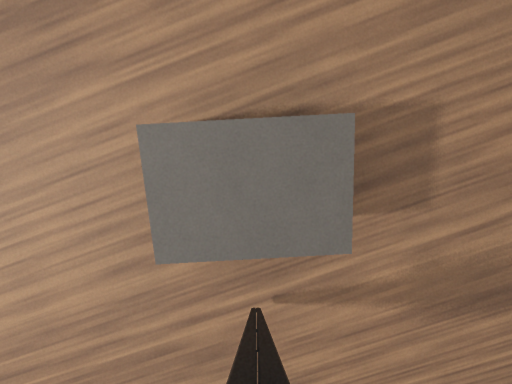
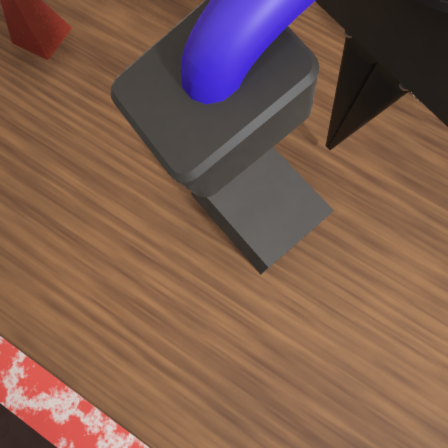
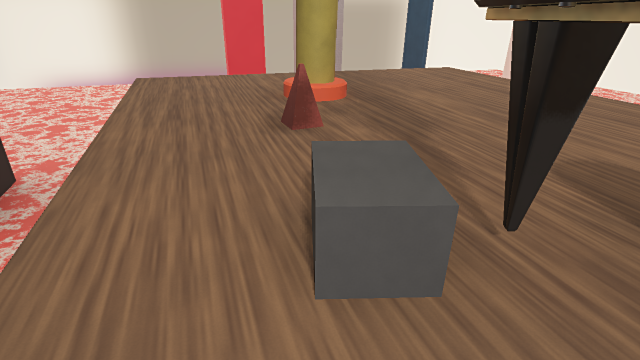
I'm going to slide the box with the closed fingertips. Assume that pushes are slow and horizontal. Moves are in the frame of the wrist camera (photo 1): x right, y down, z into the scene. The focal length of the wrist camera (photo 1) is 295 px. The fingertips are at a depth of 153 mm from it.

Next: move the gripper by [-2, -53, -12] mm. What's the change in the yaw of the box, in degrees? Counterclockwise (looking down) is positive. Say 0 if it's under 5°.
0

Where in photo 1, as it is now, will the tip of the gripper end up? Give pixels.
[251, 209]

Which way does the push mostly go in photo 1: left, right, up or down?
up

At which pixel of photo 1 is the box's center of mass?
[250, 181]

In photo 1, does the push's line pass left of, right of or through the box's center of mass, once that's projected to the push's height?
Through it

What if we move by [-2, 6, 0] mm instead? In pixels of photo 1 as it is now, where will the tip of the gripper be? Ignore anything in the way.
[252, 321]

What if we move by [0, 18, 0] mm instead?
[256, 346]
